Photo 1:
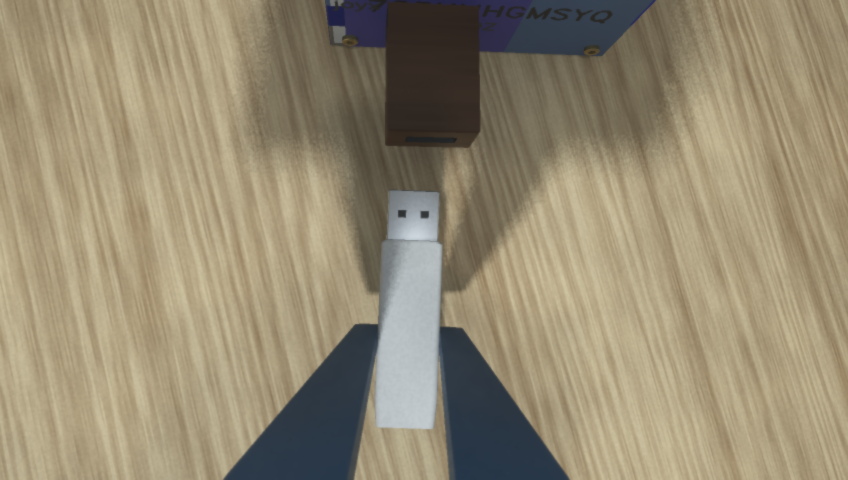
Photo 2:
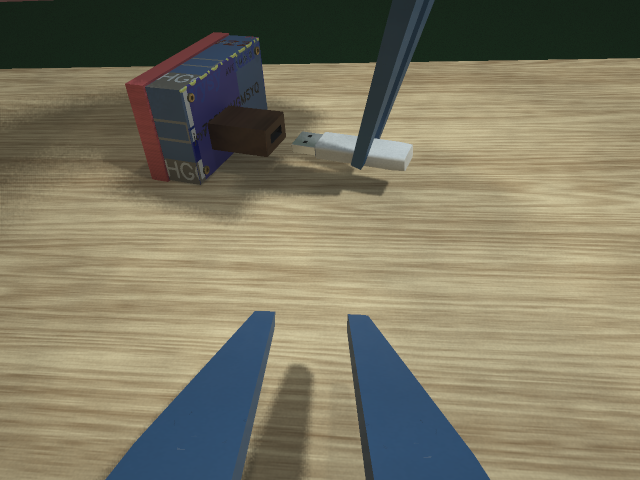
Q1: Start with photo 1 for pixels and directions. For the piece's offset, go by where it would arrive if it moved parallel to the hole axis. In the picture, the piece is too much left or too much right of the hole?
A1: Too much left
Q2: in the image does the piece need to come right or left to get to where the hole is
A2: right
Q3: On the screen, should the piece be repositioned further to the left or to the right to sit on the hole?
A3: It should be repositioned further to the right.
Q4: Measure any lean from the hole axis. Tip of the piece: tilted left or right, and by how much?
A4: Right by 2°
